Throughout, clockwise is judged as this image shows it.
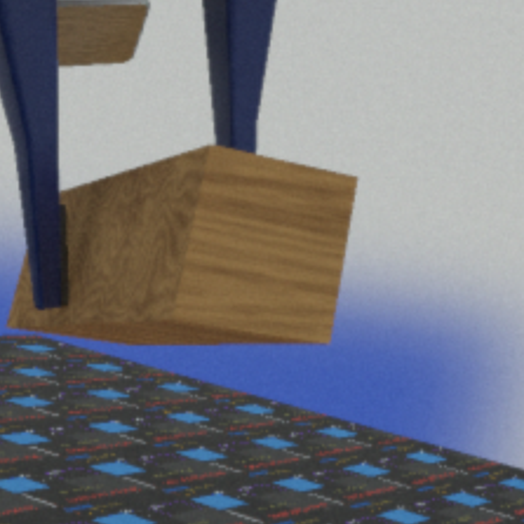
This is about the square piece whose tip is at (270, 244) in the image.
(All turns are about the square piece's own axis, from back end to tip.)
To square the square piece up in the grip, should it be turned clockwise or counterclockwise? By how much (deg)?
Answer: counterclockwise, 17°
